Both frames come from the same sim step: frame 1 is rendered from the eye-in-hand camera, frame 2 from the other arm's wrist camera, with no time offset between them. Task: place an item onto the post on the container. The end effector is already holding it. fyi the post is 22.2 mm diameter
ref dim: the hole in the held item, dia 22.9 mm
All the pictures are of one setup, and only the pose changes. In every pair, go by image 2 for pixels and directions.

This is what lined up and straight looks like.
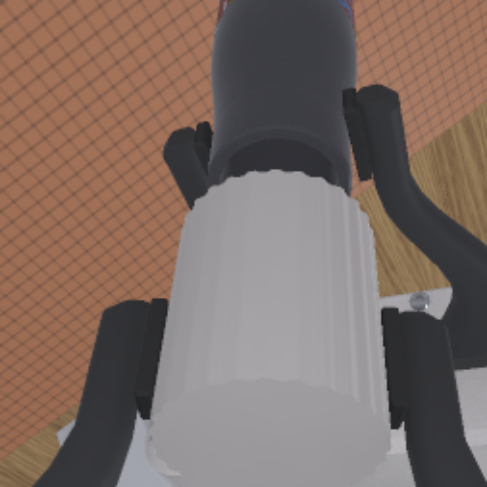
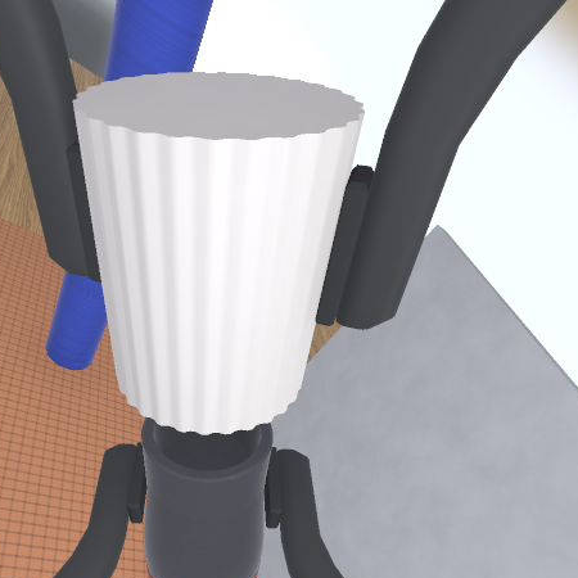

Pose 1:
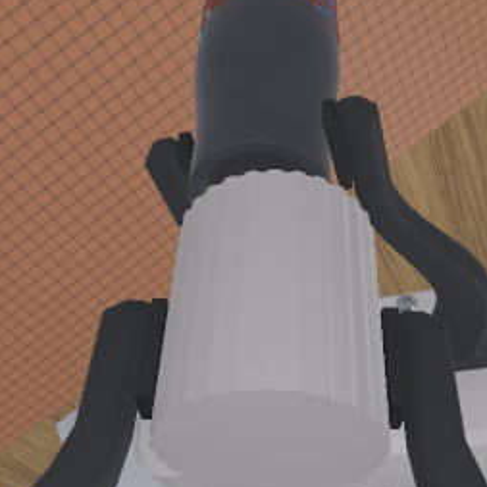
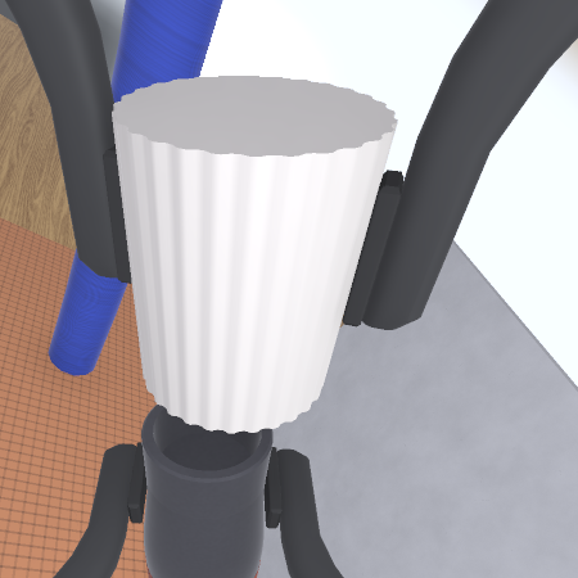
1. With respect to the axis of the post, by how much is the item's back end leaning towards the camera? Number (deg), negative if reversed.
2

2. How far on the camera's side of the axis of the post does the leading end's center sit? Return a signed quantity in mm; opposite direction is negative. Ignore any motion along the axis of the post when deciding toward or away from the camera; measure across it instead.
-2

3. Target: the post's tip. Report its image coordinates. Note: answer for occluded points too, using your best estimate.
(207, 429)

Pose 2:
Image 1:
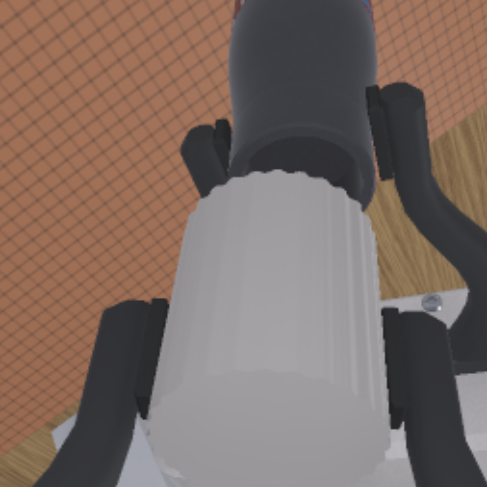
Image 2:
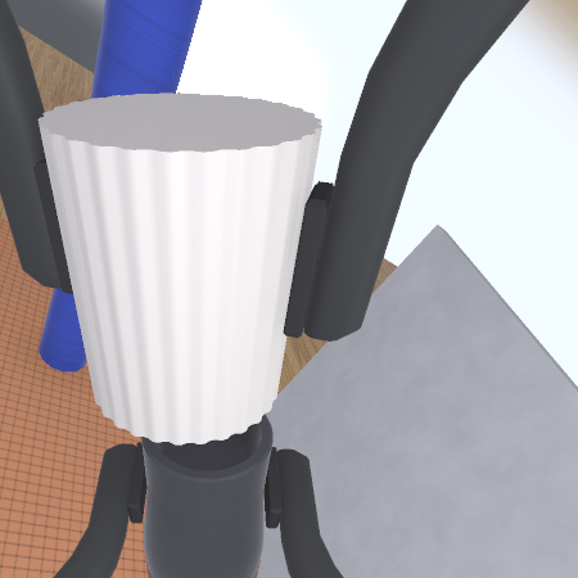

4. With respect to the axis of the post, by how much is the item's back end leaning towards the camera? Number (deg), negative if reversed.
-2

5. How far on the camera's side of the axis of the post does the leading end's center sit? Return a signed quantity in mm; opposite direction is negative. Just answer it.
1

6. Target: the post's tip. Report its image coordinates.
(207, 429)

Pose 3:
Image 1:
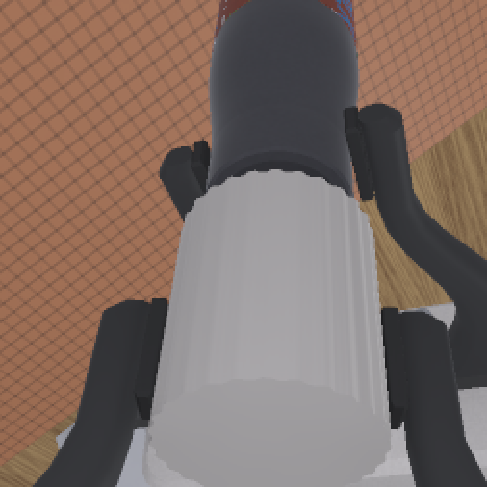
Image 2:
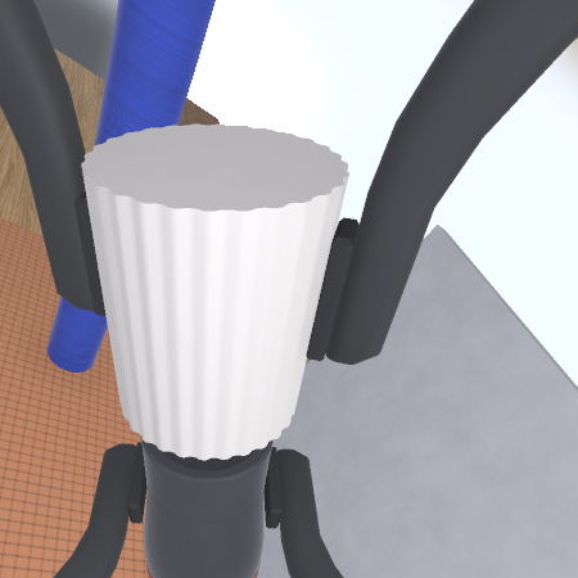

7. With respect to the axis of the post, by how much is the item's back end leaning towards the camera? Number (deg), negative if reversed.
0

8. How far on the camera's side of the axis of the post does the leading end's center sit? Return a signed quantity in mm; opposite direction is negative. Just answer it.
0

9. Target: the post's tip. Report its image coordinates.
(207, 429)
